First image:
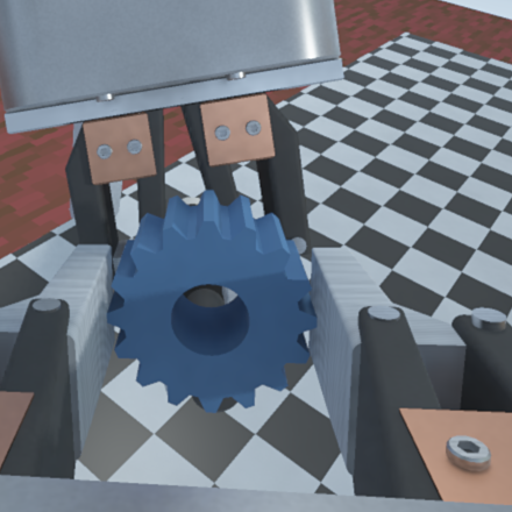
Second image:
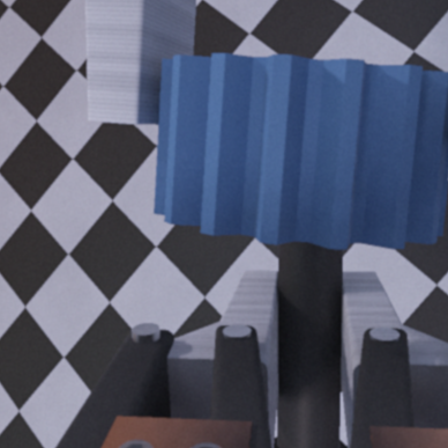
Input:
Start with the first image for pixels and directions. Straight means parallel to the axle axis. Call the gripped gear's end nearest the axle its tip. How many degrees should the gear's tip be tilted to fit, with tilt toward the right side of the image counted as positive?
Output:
-4.0°
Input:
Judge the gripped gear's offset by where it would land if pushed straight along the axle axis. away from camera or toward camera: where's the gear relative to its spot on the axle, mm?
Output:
toward camera, 33.3 mm
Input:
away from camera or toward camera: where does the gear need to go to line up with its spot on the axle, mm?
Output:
away from camera, 33.3 mm
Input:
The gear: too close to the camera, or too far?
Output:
Too close
